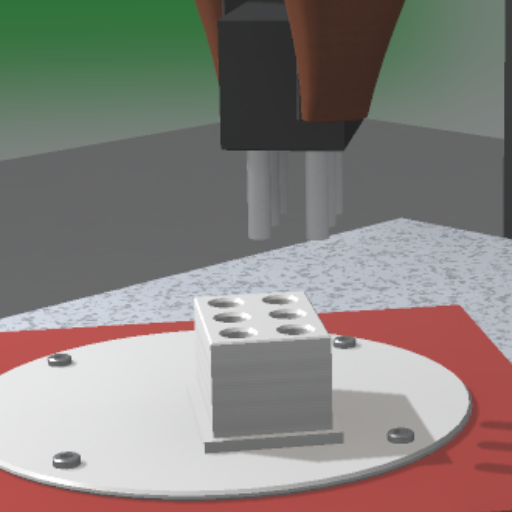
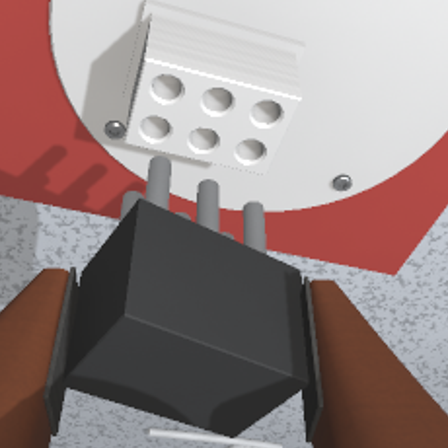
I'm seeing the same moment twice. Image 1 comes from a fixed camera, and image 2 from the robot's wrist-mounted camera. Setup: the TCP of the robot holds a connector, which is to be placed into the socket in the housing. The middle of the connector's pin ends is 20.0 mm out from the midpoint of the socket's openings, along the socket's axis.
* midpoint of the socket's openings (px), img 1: (260, 315)
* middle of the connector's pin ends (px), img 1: (297, 224)
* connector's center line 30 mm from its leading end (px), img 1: (294, 84)
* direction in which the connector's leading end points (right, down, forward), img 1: [0.00, 0.98, 0.22]
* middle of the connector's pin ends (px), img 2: (194, 203)
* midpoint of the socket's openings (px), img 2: (210, 122)
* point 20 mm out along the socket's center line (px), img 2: (209, 178)
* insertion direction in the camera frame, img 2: [-0.01, -0.71, 0.71]
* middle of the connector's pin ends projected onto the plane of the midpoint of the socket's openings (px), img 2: (196, 147)
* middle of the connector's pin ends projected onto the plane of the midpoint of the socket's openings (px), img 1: (298, 314)

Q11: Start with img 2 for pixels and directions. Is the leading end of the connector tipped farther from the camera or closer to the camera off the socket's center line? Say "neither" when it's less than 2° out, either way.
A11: neither

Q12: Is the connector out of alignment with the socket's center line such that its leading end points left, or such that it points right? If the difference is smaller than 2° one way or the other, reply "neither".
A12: neither

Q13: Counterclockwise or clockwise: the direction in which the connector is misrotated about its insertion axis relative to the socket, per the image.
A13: clockwise

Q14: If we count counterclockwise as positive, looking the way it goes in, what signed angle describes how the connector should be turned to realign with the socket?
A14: 16°

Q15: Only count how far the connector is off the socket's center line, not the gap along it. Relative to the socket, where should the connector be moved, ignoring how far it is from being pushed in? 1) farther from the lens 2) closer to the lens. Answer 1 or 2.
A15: 2

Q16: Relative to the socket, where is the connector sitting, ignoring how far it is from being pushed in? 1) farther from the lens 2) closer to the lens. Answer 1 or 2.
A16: 1

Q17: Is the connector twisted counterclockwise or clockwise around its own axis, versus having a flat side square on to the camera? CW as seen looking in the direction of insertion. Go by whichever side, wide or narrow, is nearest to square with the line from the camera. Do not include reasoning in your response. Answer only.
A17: clockwise

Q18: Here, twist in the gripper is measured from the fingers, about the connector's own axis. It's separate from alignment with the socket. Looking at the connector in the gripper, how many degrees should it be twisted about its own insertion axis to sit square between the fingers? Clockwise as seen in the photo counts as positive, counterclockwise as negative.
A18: -29°
